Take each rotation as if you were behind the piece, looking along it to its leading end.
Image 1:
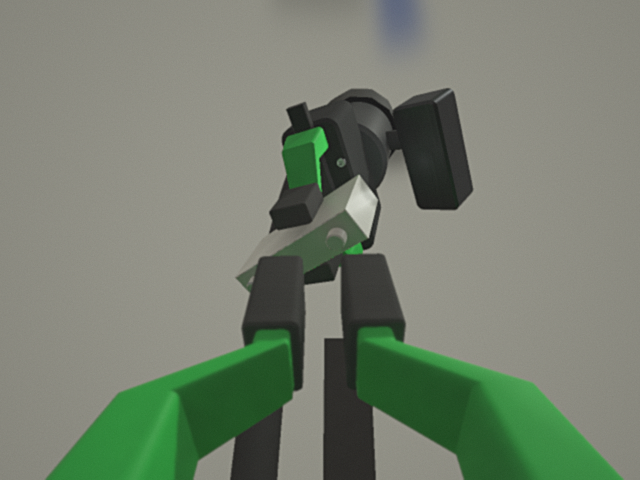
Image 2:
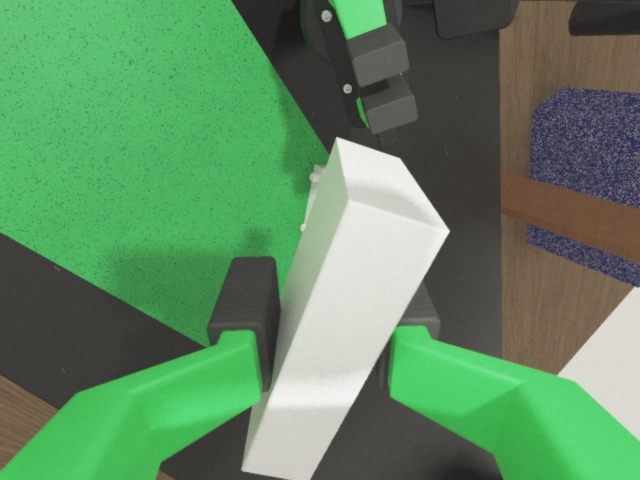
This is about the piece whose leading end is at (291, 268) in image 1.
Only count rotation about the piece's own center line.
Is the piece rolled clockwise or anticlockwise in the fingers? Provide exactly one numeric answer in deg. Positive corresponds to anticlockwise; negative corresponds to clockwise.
-20
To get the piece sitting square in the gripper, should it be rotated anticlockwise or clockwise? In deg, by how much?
20° anticlockwise
